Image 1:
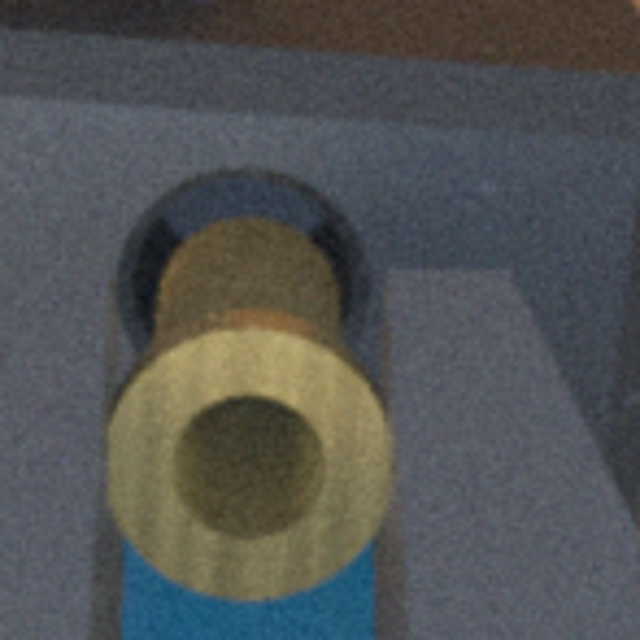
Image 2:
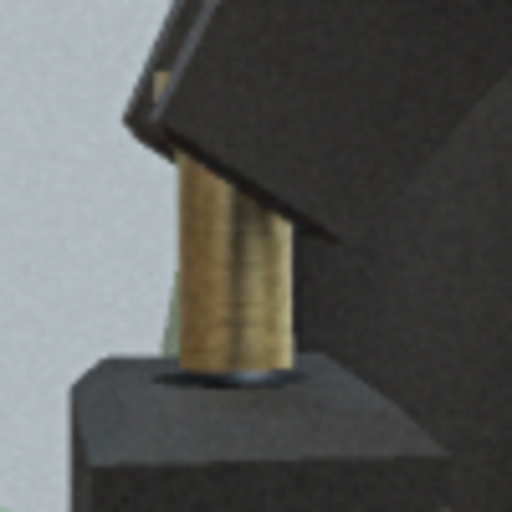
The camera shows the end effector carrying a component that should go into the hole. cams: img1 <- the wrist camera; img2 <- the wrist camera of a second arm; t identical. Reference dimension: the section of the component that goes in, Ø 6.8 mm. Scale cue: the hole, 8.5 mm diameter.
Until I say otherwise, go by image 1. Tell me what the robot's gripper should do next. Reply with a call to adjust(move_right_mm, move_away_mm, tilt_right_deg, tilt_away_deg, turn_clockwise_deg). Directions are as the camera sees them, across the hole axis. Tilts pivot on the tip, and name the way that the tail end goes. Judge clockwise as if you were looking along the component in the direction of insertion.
adjust(-0.2, -0.3, 0, 0, 0)
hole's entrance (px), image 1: [243, 289]
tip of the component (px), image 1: [248, 302]
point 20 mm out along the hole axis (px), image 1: [241, 483]
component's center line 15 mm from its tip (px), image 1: [248, 443]
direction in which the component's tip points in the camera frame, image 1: [0.00, -0.30, 0.95]
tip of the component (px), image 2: [235, 365]
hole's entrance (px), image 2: [231, 378]
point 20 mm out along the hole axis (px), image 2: [228, 34]
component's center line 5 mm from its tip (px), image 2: [234, 278]
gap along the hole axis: 1 mm
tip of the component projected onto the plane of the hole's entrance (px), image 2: [235, 378]
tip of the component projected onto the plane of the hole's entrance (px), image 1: [248, 296]
